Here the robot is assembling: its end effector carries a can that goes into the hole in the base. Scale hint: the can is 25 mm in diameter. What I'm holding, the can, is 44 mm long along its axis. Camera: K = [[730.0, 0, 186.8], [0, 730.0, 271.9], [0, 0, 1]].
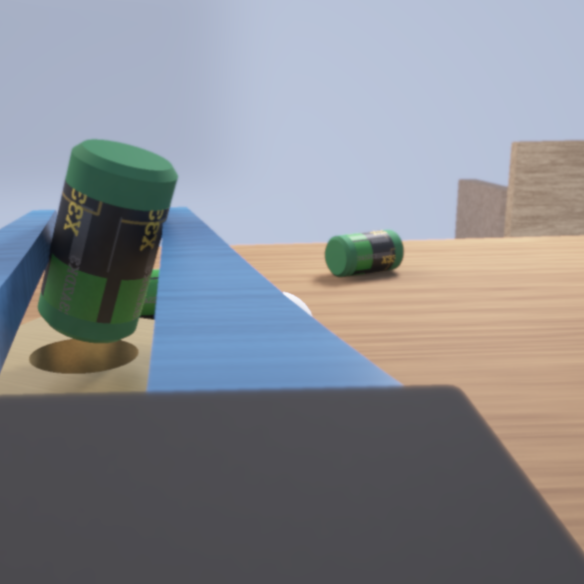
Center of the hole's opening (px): [84, 354]
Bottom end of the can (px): [86, 321]
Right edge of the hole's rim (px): [138, 350]
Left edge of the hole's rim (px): [28, 358]
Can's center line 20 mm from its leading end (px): [104, 248]
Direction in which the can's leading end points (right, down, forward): [-0.27, 0.90, 0.35]
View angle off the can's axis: 64 degrees

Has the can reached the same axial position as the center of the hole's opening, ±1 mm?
No
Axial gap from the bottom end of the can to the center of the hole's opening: 8.4 mm
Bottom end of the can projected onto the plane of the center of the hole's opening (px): [87, 354]

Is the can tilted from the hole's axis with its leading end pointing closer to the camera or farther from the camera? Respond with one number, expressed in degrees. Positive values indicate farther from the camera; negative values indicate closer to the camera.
+11

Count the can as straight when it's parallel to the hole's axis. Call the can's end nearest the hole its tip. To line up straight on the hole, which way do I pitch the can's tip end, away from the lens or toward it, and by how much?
Toward the lens, 11°

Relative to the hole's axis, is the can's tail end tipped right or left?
Right
